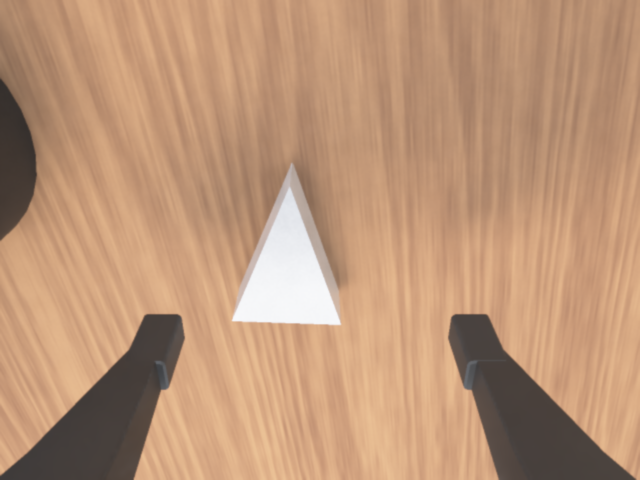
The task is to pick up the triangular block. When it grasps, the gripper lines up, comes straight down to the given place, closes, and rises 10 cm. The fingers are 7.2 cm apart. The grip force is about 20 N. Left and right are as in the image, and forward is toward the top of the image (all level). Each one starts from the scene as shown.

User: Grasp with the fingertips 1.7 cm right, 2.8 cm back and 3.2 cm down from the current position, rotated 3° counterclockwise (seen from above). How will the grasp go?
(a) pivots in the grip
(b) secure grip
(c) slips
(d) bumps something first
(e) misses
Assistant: e

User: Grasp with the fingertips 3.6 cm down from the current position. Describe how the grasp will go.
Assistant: It's held firmly, and lifts cleanly.

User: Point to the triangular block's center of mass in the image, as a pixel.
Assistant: [289, 265]
